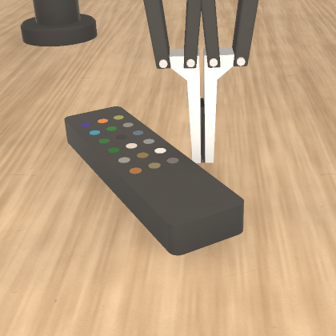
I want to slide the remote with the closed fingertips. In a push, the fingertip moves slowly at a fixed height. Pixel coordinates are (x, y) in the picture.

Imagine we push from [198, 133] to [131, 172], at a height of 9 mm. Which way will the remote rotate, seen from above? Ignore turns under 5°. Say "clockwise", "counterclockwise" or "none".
none
